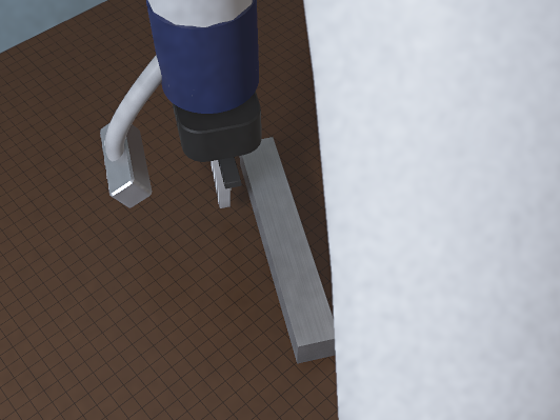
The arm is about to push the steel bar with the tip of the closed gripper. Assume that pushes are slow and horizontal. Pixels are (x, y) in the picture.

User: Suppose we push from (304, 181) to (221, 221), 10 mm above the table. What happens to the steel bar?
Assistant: It slides, and turns counterclockwise by about 35° (seen from above).
